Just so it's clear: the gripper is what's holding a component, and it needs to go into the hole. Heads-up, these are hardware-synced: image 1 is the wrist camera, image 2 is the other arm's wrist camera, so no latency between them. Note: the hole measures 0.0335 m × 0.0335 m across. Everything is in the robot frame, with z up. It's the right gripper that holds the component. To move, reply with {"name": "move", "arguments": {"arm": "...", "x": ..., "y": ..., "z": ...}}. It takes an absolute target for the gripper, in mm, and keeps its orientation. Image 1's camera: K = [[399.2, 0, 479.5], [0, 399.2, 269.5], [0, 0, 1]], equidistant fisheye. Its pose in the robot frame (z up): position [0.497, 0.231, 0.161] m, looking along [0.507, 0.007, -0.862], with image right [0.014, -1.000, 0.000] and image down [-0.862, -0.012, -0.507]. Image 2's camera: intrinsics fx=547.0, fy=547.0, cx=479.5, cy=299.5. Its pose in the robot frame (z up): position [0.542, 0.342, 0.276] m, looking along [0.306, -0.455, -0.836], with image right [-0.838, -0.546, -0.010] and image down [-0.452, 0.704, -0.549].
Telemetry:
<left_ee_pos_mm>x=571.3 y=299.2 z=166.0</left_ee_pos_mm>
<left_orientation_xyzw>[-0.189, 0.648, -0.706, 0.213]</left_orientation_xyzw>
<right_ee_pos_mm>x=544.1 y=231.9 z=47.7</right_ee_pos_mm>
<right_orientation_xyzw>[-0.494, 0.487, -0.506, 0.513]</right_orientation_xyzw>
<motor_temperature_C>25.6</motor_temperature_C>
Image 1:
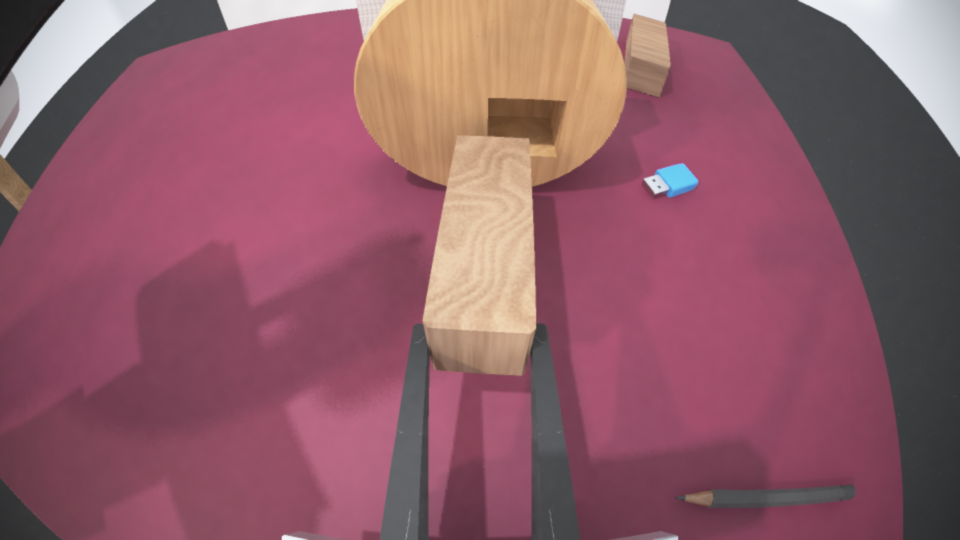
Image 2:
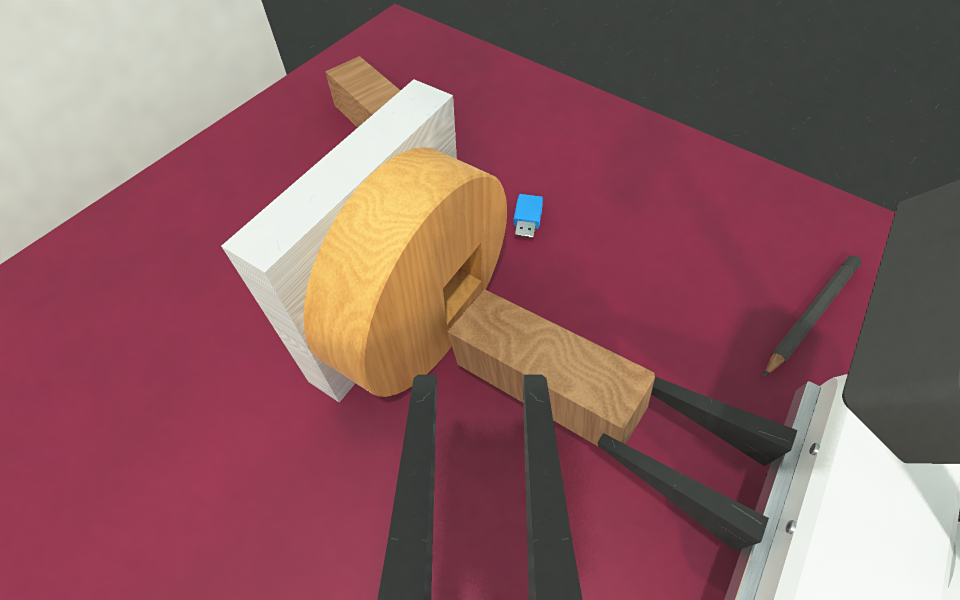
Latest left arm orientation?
[-0.189, 0.648, -0.706, 0.213]
